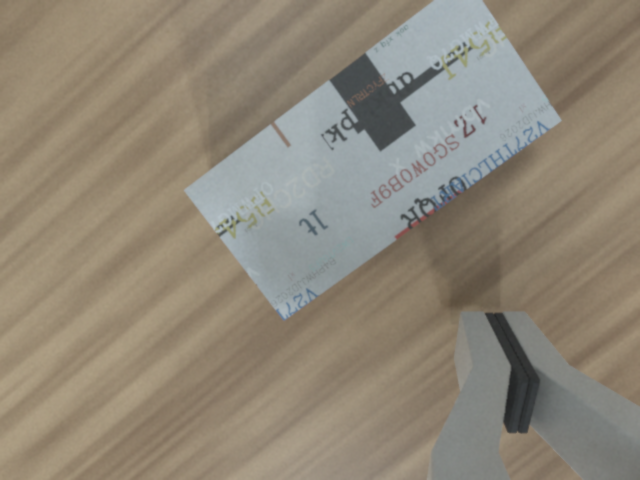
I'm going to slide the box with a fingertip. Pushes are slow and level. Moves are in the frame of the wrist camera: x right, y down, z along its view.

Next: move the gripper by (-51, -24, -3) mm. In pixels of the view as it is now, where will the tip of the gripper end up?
(258, 230)

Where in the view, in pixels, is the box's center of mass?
(365, 157)

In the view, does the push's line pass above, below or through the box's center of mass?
Below it

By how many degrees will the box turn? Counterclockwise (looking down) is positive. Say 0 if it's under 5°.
-32
